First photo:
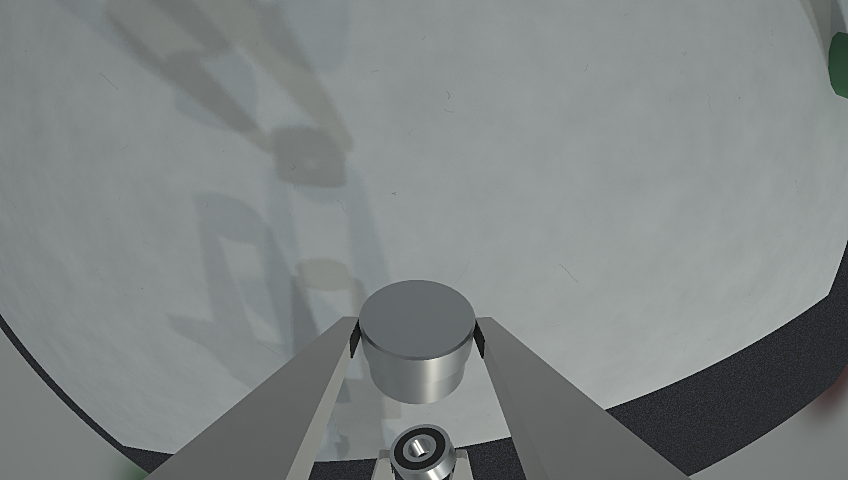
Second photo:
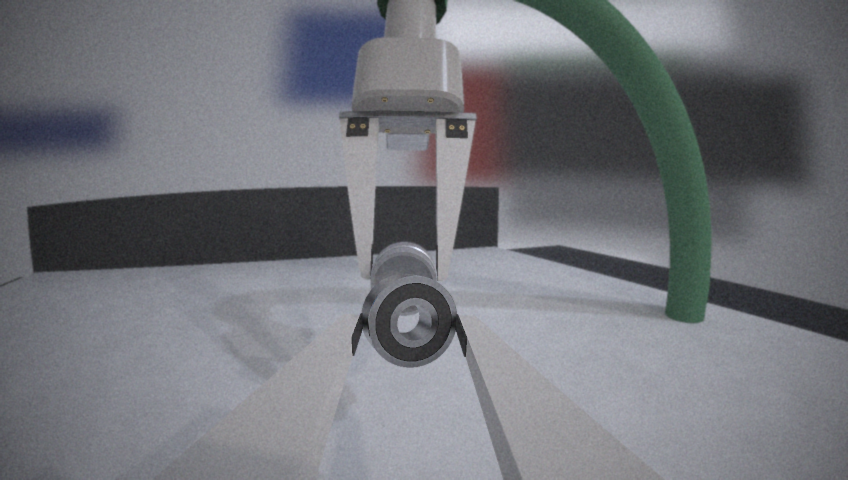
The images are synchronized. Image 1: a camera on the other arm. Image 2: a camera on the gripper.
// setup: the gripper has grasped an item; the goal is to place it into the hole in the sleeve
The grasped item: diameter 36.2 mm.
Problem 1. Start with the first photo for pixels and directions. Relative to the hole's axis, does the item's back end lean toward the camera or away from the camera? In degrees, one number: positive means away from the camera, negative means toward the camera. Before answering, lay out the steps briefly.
Leading end at (419, 447)
10 mm back along its center line: (424, 456)
If it were straight, that would be at (419, 454)
The difference has a component of 2.5 px toward the camera
At about 1.46 px/mm, that's 2.5 / 1.46 = 1.7 mm
Its back end leans asin(1.7 / 10) = 10° that way, so its leading end points away from the camera
=> -10
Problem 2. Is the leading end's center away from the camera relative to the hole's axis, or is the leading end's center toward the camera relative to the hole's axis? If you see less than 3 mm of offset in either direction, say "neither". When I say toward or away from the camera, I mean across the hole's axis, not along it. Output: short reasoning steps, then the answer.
The first photo: leading end at (419, 447), hole at (417, 365)
The second photo: leading end at (403, 316), hole at (403, 284)
Let g be the gap along the axis, d the offset away from the first photo's camera, and s the offset to the right in the first photo
s ≈ 1.4 mm
In the first photo it looks 49.3 mm out along the axis: 0.63 g - 0.78 d + 0.01 s = 49.3
In the second photo it looks 13.4 mm out along the axis: 0.27 g + 0.96 d - 0.07 s = 13.4
Solving: g = 70.9 mm, d = -5.9 mm
=> Toward
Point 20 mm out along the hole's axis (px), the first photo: (417, 391)
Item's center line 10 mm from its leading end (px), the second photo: (411, 321)
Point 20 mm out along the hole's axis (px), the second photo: (402, 294)
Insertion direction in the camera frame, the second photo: [-0.04, -0.15, 0.99]
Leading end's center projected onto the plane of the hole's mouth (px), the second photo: (405, 275)
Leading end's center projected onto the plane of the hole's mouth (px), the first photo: (420, 375)
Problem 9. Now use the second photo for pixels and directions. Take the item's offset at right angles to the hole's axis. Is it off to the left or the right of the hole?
right
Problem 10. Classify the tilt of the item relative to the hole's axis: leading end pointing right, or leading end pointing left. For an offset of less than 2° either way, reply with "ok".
Left
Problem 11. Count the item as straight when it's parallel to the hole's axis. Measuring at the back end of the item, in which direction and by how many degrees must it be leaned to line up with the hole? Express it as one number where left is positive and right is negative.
+18°
